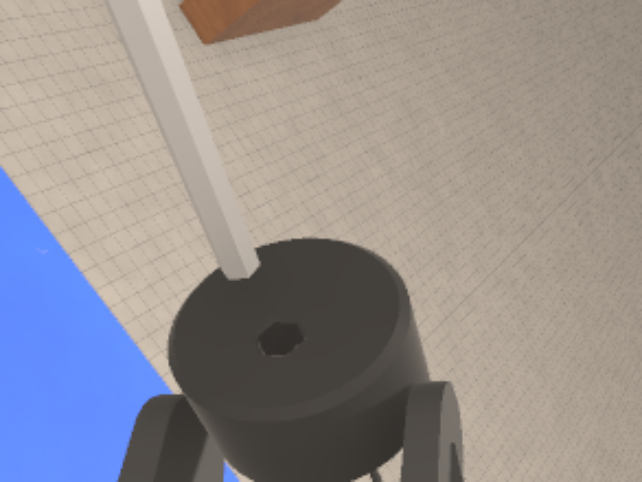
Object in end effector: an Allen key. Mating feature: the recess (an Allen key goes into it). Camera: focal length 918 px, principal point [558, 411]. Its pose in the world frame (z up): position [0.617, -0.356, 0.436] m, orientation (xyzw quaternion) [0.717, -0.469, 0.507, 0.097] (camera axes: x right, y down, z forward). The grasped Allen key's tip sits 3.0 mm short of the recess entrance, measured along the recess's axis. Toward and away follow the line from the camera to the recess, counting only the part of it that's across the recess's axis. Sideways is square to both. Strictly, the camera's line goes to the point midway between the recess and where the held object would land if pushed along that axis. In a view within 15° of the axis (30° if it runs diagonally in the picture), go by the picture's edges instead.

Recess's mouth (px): [279, 336]
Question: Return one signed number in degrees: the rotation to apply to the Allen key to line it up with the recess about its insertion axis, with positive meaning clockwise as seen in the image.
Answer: 12
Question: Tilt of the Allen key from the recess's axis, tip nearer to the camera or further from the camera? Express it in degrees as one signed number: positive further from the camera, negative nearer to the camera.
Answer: +5
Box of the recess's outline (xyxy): [256, 320, 301, 353]
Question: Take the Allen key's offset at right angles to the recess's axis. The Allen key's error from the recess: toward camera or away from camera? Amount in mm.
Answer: Away from camera, 10.1 mm.
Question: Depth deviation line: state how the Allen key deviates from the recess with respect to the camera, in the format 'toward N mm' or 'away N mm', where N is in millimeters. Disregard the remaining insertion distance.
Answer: away 10.1 mm
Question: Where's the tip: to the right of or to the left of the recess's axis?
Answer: Left
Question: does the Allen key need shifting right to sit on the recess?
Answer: yes
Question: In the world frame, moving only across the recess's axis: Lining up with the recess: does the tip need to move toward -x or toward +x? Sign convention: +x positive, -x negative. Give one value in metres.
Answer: -0.0083
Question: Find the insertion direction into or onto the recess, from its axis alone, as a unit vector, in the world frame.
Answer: [0.07, -0.84, -0.54]
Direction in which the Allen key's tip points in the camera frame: [-0.02, 0.54, 0.84]
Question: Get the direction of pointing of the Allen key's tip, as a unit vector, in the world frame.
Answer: [0.12, -0.80, -0.59]
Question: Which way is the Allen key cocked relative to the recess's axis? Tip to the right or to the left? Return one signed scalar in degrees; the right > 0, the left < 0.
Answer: -2
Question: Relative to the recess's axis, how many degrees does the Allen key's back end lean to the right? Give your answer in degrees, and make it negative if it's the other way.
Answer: +2
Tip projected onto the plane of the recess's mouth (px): [248, 284]
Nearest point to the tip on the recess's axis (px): [271, 319]
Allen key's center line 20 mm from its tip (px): [187, 136]
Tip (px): [240, 267]
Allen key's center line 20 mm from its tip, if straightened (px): [177, 129]
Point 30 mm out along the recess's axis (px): [182, 122]
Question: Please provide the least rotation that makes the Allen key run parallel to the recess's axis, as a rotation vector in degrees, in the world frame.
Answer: [-4, 2, -3]
